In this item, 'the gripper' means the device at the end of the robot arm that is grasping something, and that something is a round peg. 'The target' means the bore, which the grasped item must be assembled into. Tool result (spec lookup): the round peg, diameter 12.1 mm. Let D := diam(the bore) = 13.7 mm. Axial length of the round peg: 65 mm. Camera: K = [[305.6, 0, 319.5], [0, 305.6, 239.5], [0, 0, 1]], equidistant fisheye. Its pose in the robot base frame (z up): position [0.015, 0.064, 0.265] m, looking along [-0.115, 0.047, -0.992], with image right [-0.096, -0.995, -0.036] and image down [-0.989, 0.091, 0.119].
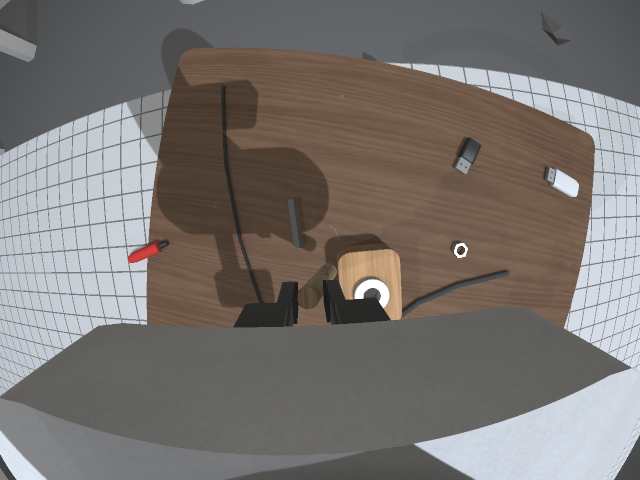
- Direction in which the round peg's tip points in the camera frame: [0.20, -0.12, 0.97]
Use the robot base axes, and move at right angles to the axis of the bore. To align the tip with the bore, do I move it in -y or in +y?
-y
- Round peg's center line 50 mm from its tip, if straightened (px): [328, 290]
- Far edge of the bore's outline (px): [373, 304]
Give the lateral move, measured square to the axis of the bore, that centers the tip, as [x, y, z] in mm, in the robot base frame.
[-25.3, -31.2, 0.0]
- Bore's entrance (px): [372, 296]
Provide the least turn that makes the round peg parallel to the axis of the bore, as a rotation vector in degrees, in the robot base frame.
[9, -1, 0]
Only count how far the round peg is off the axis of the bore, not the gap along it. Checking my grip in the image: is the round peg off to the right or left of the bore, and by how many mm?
Left, 26.9 mm
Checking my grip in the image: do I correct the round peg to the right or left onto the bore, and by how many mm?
Right, 26.9 mm
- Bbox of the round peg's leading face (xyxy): [321, 264, 335, 278]
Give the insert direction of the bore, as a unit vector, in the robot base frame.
[0.00, 0.00, -1.00]
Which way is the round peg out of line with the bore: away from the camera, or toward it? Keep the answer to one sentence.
It is out of line toward the camera.
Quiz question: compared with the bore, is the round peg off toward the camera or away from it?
Toward it
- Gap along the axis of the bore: 10.0 mm
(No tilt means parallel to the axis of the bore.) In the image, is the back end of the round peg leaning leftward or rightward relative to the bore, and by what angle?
Leftward, 9°
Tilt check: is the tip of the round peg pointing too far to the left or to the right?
right
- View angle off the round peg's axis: 16°
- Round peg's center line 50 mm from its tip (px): [313, 290]
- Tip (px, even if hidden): [328, 271]
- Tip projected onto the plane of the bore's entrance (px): [328, 268]
